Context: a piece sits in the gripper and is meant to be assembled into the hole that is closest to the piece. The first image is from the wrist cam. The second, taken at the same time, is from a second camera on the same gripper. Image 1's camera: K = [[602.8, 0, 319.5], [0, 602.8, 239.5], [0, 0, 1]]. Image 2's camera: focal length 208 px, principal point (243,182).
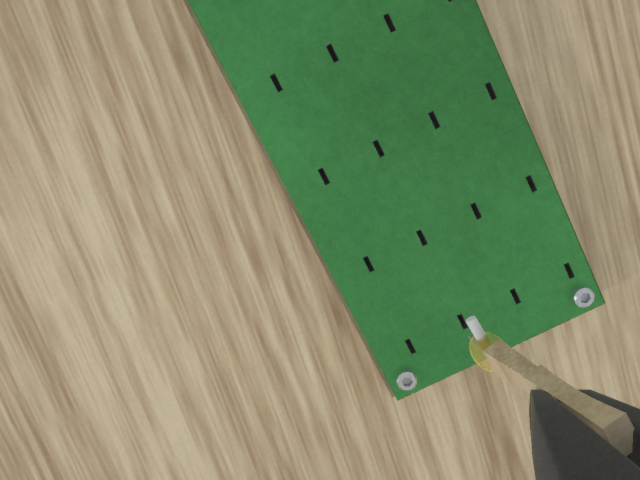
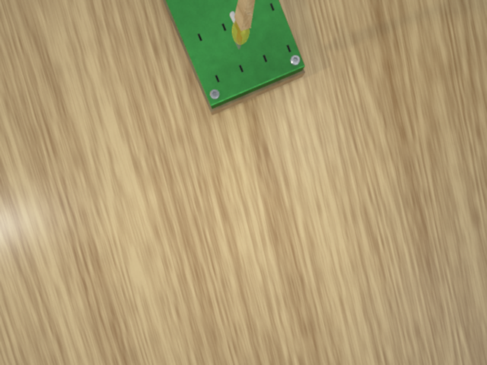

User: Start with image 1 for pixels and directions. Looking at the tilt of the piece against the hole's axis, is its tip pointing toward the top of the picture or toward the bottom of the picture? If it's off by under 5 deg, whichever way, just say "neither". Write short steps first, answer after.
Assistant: Tip at (472,340)
50 mm back along its center line: (580,409)
If it were straight, that would be at (542,443)
The difference has a component of 31.4 px toward the top of the picture
At about 5.02 px/mm, that's 31.4 / 5.02 = 6.3 mm
Its back end leans asin(6.3 / 50) = 7° that way, so its tip points toward the bottom of the picture
Answer: down
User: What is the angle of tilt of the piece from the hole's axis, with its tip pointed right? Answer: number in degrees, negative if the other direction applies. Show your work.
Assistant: Tip at (472,340)
50 mm back along its center line: (580,409)
If it were straight, that would be at (542,443)
The difference has a component of 36.6 px right
At about 5.45 px/mm, that's 36.6 / 5.45 = 6.7 mm
Its back end leans asin(6.7 / 50) = 8° that way, so its tip points left
Answer: -8
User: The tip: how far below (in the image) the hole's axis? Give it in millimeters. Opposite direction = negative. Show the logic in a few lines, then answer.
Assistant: Tip at (472,340), hole at (462,321)
Gap along the axis ≈ 20.5 mm
Pushed straight in, it lands at (454,315)
Its miss has a component of 6.5 px toward the top of the picture
Scale that way ≈ 3.2 px/mm
Offset = 6.5 / 3.2 = 2.0 mm
Answer: -2.0
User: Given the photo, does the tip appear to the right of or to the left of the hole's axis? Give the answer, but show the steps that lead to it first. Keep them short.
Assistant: Tip at (472,340), hole at (462,321)
Gap along the axis ≈ 20.5 mm
Pushed straight in, it lands at (454,315)
Its miss has a component of 8.3 px left
Scale that way ≈ 3.35 px/mm
Offset = 8.3 / 3.35 = 2.5 mm
Answer: left
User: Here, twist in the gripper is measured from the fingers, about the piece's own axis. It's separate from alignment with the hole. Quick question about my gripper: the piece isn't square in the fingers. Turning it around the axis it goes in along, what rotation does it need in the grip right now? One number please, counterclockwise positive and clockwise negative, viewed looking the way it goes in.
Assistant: -31°
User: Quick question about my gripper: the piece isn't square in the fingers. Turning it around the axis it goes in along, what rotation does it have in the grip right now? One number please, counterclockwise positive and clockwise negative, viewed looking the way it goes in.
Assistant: 31°
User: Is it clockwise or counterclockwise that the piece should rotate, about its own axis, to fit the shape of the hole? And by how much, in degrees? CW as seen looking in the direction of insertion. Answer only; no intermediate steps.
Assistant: clockwise, 4 deg
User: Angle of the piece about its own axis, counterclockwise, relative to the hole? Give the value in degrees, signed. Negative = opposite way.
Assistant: 4
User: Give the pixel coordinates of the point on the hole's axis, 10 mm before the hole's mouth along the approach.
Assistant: (471,333)
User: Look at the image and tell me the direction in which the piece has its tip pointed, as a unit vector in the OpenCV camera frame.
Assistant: [-0.14, -0.08, 0.99]
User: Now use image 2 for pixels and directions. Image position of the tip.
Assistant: (237,46)
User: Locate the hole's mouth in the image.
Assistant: (241,68)
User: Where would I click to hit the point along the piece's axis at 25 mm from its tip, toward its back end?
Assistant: (245,5)
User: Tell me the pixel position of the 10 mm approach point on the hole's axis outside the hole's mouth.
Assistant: (241,60)
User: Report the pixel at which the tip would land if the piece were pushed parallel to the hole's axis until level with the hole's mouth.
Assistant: (237,65)
